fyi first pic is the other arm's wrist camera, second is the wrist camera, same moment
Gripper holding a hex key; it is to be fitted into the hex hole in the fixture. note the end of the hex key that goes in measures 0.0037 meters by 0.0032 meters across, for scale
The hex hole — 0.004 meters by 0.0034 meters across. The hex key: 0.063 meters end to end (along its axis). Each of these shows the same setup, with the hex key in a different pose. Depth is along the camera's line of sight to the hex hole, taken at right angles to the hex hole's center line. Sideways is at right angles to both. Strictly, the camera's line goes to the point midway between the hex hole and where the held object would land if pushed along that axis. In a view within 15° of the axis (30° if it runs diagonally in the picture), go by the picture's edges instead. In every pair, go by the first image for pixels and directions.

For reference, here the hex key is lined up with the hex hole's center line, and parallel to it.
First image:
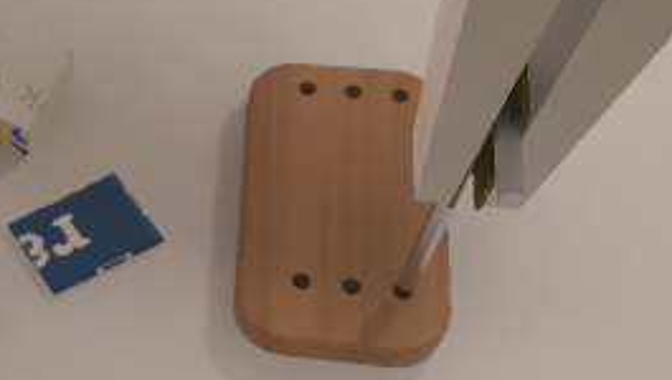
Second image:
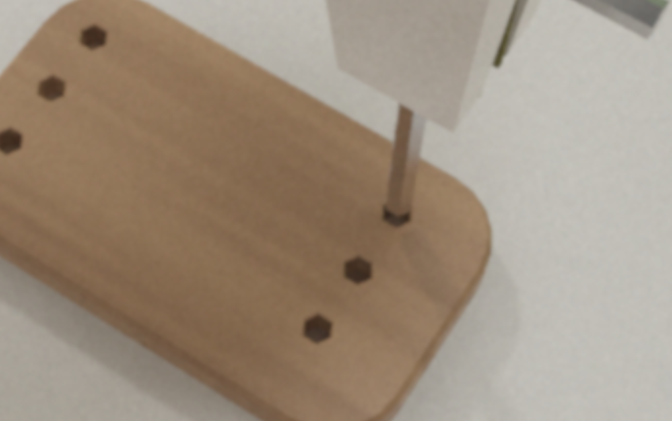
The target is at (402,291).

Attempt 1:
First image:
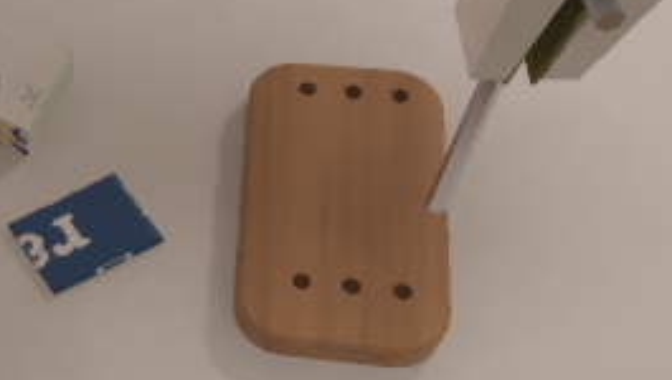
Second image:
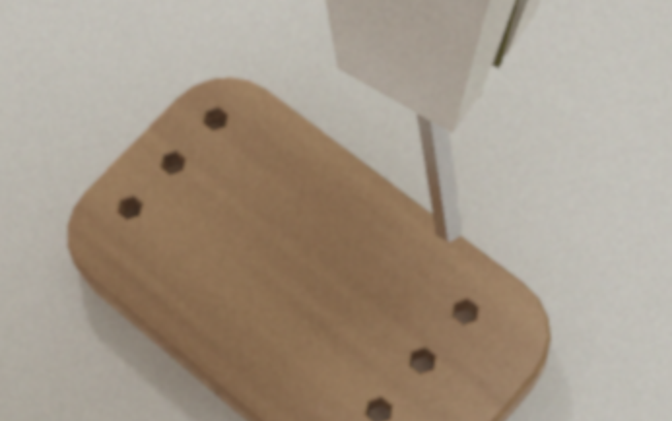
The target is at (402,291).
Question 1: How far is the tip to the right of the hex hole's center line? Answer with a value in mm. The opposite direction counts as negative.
-1.3

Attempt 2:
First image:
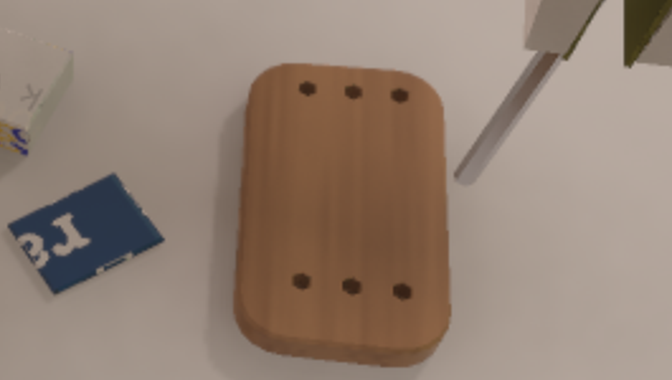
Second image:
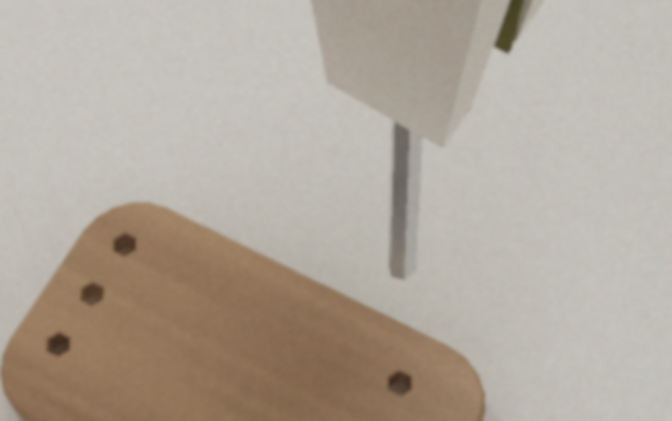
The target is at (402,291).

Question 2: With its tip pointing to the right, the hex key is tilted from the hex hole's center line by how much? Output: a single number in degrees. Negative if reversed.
-6

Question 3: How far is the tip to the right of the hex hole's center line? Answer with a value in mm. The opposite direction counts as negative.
+0.9

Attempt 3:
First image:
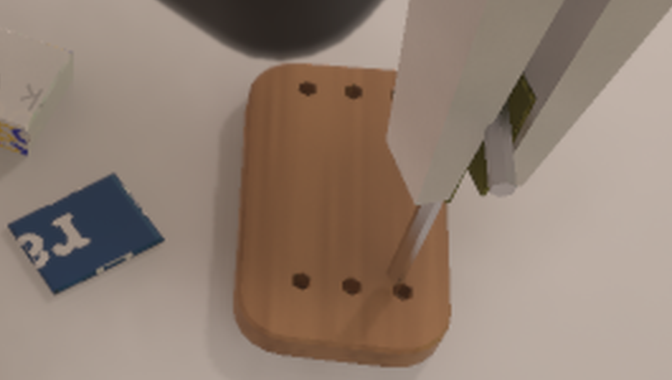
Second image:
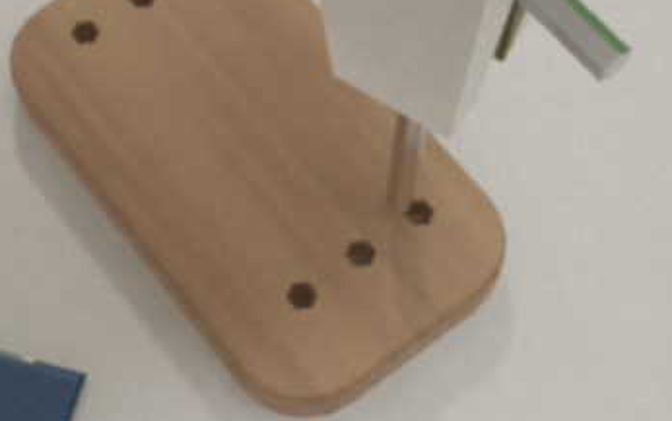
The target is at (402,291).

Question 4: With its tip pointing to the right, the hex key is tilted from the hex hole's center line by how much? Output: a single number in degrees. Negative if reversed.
0

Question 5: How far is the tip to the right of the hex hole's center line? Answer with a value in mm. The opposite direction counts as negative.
-2.4

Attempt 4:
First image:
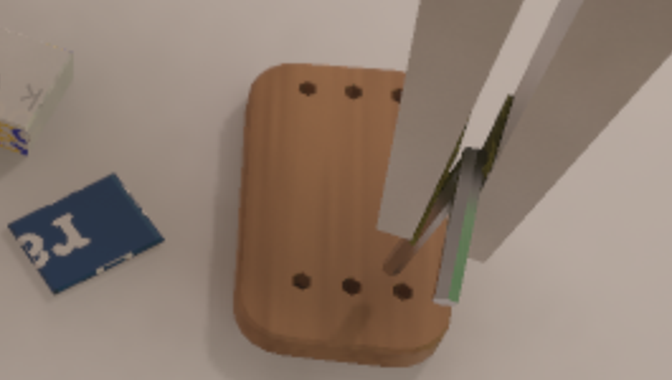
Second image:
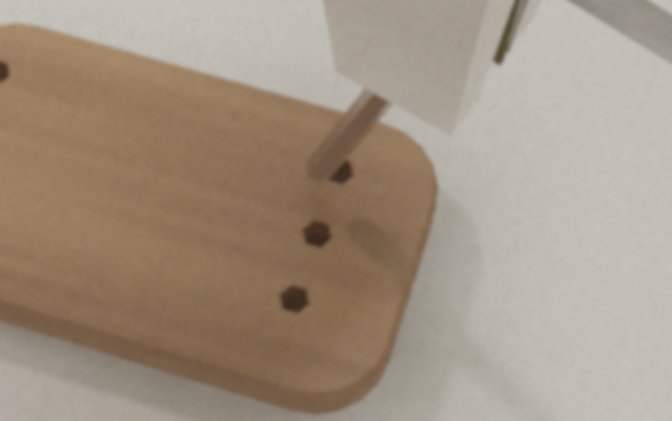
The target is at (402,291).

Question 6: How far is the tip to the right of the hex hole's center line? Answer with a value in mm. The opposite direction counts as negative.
-3.7

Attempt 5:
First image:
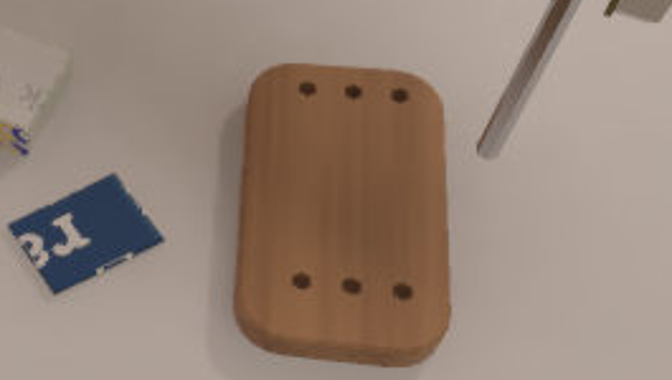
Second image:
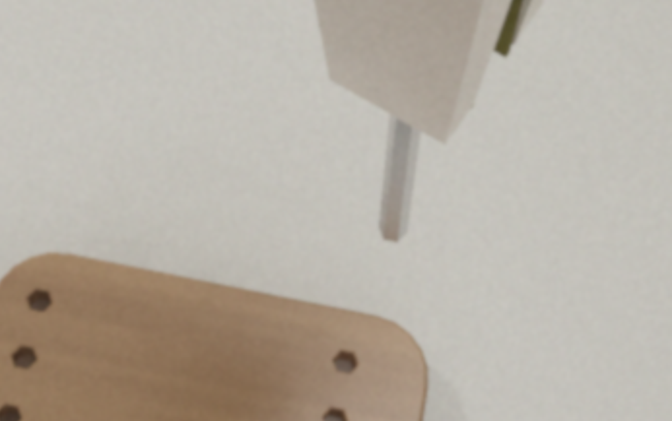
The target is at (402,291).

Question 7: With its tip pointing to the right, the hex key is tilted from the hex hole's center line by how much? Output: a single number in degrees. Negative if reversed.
-1

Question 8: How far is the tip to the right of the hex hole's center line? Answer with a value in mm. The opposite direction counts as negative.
+2.2
